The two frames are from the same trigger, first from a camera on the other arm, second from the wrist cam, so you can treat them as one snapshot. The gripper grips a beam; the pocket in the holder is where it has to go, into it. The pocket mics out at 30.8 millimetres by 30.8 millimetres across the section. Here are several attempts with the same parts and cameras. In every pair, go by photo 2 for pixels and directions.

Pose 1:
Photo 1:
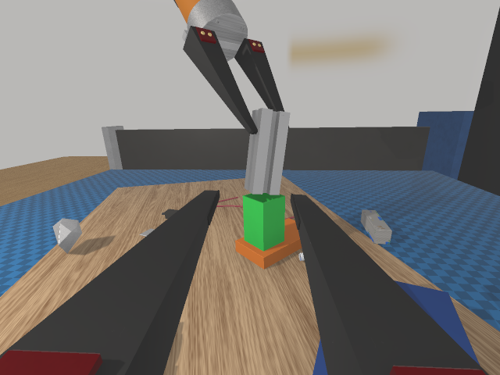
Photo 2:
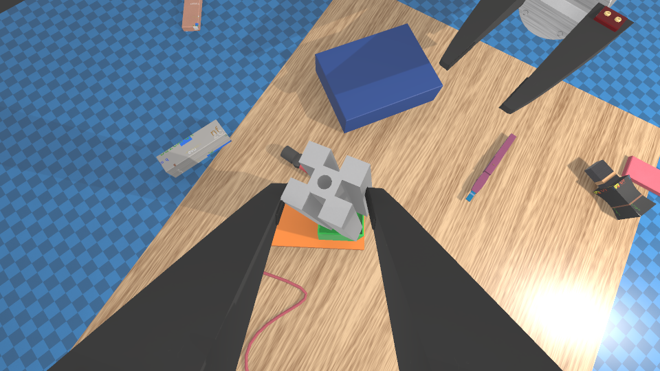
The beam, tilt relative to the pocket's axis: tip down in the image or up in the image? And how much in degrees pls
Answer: 0.2° down

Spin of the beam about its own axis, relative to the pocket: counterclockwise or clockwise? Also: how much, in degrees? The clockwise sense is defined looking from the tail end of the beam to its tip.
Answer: 22.7° clockwise

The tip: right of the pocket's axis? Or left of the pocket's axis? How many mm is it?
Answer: 2 mm right
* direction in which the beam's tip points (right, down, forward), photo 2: [0.16, 0.25, 0.95]

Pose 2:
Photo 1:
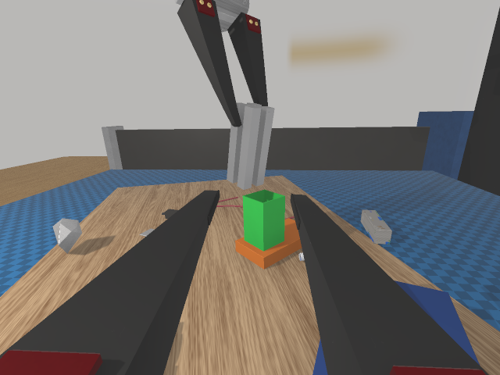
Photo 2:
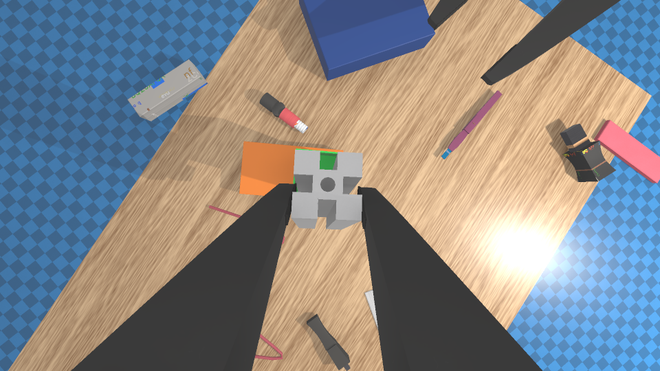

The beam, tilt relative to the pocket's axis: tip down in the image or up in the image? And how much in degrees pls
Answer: 11.4° down

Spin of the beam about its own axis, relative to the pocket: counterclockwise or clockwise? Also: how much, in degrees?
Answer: 2.2° counterclockwise

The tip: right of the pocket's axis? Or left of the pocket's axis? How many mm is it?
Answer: 3 mm right
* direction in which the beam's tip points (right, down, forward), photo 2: [-0.06, 0.20, 0.98]

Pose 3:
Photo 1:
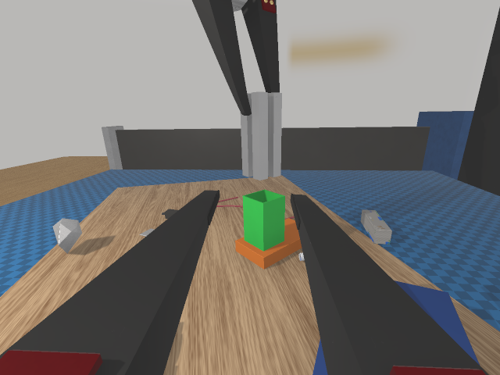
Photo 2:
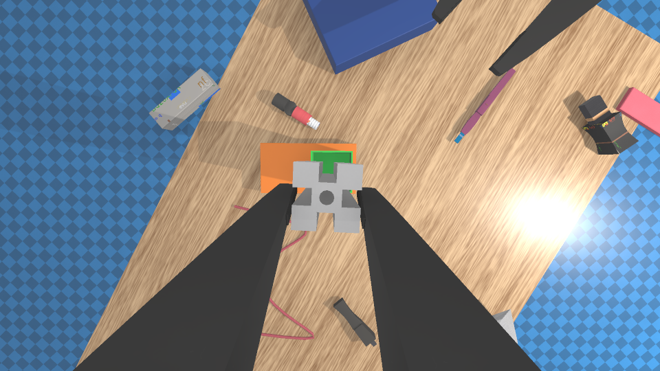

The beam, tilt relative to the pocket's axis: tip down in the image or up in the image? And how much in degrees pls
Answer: 0.0°

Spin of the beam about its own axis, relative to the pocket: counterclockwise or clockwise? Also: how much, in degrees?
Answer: 2.4° clockwise

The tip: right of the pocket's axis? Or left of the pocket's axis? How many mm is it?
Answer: 3 mm left
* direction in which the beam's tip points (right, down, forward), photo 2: [0.00, -0.09, 1.00]

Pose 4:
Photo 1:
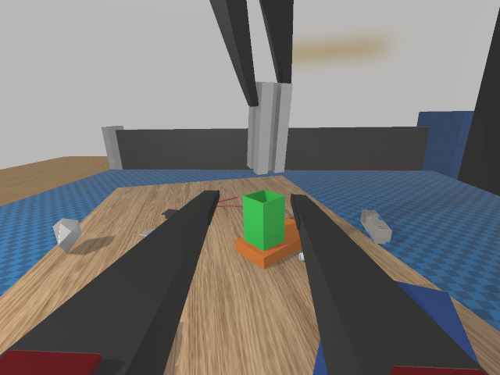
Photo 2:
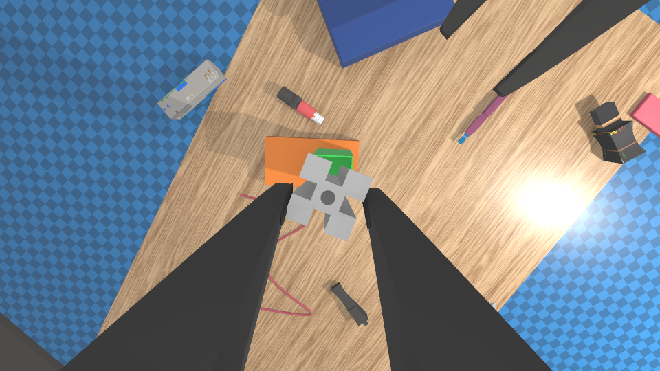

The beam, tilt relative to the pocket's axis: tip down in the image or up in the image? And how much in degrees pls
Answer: 7.3° down

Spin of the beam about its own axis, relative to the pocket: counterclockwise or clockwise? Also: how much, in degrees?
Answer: 18.9° clockwise

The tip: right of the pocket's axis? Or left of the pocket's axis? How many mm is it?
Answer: 2 mm left
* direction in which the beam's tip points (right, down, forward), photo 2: [0.00, -0.09, 1.00]
